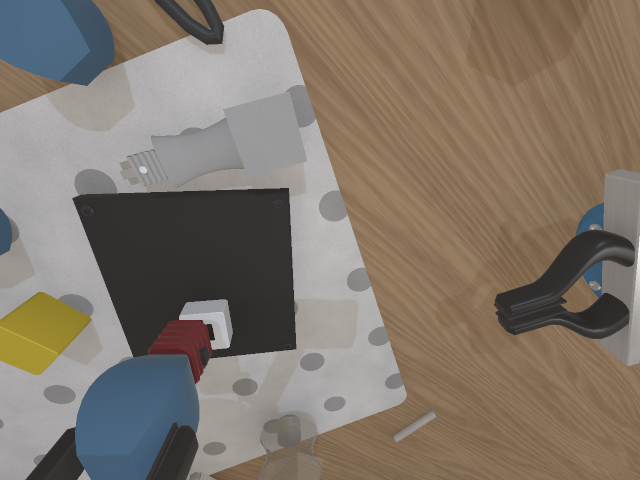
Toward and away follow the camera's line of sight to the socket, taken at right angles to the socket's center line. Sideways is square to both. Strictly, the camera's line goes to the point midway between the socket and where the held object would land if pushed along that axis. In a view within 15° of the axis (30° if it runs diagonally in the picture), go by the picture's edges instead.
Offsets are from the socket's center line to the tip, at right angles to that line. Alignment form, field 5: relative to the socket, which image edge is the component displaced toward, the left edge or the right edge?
Left edge
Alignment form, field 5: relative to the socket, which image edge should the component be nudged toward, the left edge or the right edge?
Right edge
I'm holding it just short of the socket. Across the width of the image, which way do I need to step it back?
To the right.
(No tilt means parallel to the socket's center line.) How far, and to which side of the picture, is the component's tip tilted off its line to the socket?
7.6° to the right
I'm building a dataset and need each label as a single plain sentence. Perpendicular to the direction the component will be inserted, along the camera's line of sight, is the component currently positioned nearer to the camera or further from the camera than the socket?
It is positioned nearer to the camera.
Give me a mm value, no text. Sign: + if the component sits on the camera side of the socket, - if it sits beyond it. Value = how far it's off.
8.8
